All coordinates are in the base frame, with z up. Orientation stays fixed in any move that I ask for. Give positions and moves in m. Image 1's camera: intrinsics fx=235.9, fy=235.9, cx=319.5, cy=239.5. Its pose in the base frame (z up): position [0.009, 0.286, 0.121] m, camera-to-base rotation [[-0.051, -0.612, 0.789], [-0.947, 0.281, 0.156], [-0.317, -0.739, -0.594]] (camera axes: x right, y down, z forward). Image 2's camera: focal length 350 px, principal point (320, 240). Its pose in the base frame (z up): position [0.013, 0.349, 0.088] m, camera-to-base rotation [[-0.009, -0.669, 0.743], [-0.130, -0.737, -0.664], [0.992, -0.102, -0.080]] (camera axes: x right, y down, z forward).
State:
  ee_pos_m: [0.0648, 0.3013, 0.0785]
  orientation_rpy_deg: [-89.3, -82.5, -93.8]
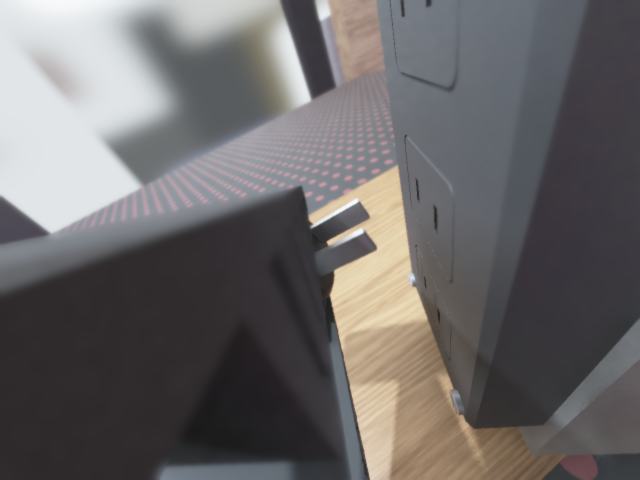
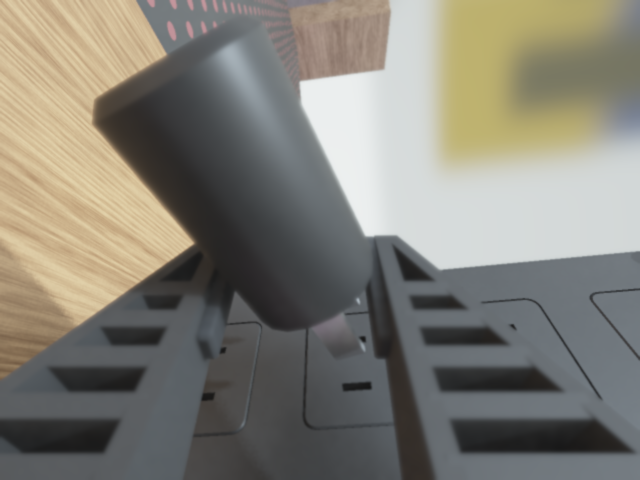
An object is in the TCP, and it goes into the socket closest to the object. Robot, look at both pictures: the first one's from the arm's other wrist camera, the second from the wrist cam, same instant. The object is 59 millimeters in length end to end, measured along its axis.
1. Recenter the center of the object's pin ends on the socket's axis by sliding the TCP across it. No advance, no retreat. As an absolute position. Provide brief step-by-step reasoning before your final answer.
Now at [0.0648, 0.3013, 0.0785]
Move by [0.0009, -0.0001, 0.0003]
x: 0.0648 + 0.0009 = 0.0657
y: 0.3013 - 0.0001 = 0.3012
z: 0.0785 + 0.0003 = 0.0788
Final answer: [0.0657, 0.3012, 0.0788]
